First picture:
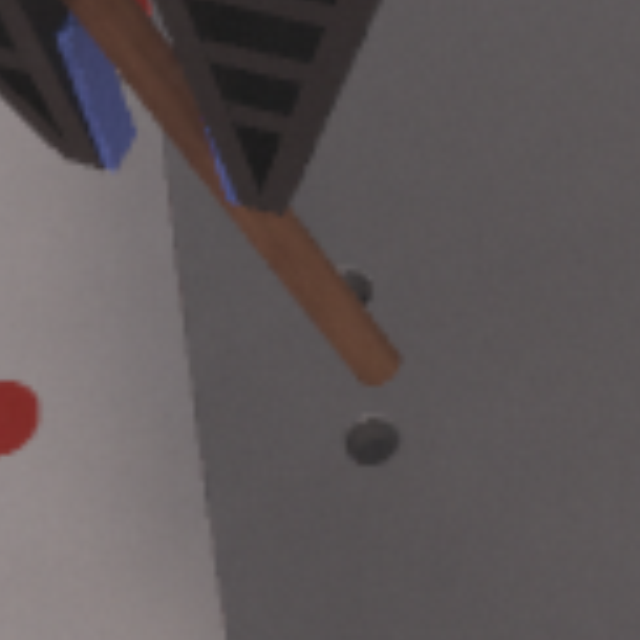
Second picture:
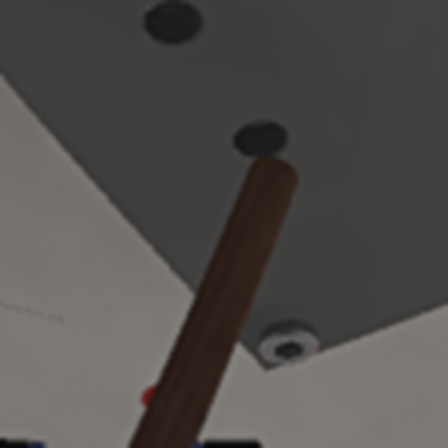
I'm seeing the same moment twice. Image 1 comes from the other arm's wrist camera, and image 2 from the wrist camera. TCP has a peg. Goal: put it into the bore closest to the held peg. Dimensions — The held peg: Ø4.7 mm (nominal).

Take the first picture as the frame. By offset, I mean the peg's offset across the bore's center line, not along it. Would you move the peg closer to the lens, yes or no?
Yes

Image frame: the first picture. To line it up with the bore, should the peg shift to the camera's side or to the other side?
the camera's side

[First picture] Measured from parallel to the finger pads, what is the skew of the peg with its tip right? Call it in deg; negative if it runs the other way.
+20

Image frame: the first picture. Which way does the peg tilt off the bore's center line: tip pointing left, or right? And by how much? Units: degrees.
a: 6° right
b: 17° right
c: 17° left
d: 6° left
b

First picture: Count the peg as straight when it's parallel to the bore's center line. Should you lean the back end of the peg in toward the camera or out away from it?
toward

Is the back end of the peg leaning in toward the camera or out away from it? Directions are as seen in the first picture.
away
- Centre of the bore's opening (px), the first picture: (371, 440)
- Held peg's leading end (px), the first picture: (378, 366)
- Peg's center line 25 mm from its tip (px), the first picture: (257, 208)
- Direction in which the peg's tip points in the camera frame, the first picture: [0.31, 0.51, 0.80]
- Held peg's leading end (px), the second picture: (273, 175)
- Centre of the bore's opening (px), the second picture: (260, 141)
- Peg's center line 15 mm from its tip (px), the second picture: (225, 294)
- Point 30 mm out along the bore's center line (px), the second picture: (287, 389)
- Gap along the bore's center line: 8.4 mm
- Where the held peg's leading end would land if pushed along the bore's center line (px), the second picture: (266, 113)
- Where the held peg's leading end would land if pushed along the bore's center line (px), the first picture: (388, 407)

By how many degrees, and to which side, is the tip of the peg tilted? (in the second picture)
20° to the right

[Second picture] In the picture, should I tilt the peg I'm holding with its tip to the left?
Yes
